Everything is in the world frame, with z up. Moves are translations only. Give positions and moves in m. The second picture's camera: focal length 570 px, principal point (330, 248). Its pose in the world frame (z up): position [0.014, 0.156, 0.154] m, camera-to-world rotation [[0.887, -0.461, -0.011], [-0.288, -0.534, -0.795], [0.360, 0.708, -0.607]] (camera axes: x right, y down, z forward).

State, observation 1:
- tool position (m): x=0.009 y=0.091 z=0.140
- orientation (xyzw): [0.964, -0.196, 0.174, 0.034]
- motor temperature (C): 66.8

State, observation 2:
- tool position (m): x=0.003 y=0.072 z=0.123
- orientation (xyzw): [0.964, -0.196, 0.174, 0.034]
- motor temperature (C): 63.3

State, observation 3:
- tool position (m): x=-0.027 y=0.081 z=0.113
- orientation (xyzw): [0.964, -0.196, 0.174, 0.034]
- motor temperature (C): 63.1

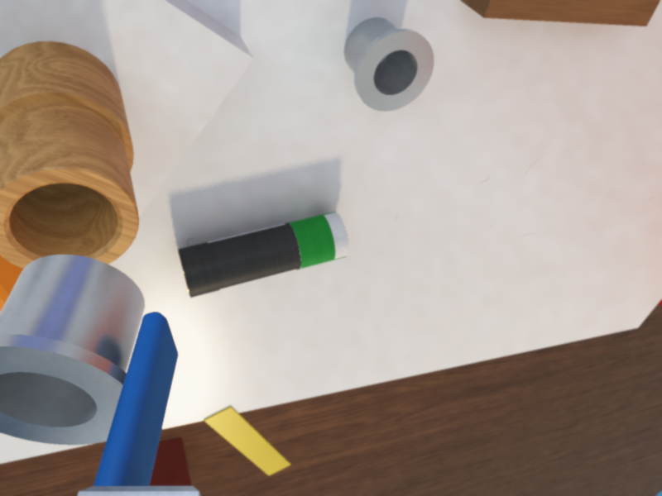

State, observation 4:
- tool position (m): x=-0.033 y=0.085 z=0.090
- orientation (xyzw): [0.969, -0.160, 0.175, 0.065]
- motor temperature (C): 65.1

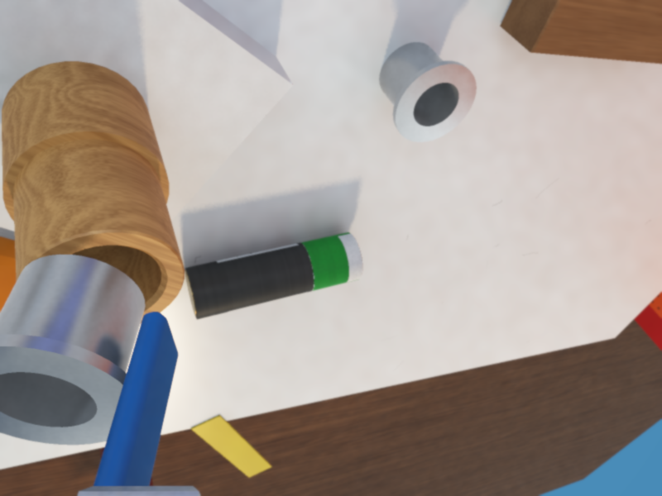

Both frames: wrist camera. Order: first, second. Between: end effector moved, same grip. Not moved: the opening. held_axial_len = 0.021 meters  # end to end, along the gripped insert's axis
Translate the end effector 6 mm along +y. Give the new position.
x=-0.033 y=0.091 z=0.090
